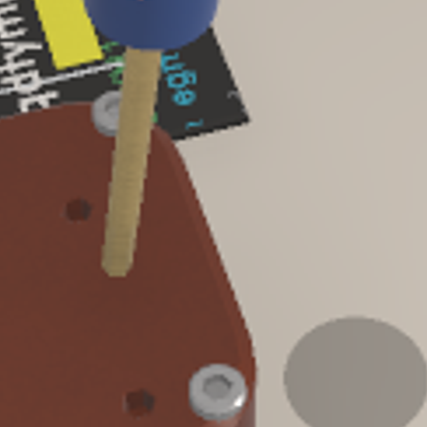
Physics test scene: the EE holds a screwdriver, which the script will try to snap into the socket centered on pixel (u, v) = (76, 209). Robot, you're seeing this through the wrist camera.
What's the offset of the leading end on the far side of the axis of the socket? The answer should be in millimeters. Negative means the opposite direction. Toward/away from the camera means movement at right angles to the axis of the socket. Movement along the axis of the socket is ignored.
-8.8
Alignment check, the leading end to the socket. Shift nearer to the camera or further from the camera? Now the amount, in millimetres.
8.8 mm further
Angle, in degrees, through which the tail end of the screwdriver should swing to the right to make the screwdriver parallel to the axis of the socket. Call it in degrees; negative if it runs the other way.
-6
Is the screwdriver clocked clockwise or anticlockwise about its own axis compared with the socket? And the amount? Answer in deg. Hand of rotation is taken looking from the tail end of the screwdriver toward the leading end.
Hard to tell from this view: somewhere between 30 degrees clockwise and 6 degrees anticlockwise. I'd look again from closer, or from another side.
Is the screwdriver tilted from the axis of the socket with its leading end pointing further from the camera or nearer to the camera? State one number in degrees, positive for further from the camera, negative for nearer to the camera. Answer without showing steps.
6
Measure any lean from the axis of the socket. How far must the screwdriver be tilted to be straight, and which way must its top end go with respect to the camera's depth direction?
6 degrees, top end away from the camera
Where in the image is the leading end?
(116,266)
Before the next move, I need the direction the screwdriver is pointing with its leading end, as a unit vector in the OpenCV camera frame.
[0.00, 0.63, 0.78]
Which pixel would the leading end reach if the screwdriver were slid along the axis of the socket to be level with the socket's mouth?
(117,274)
